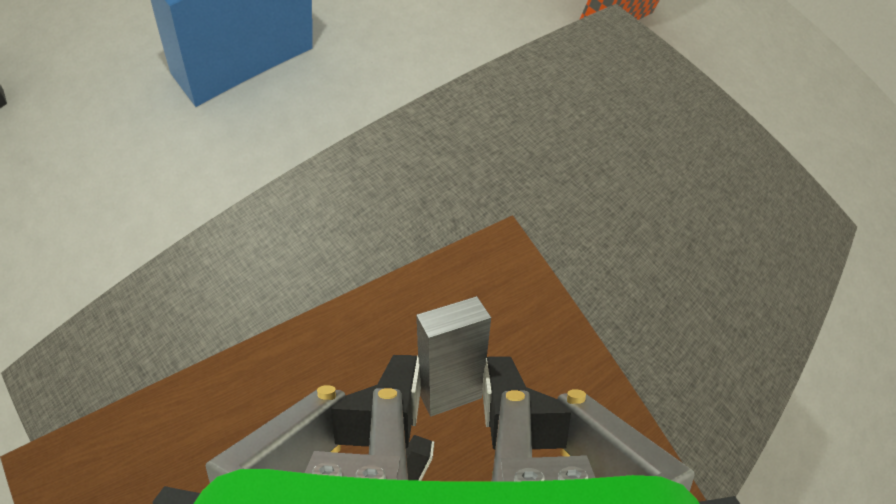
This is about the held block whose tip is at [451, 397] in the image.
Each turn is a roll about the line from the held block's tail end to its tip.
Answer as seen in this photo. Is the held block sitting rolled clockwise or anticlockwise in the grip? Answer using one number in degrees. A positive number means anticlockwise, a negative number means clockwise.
25
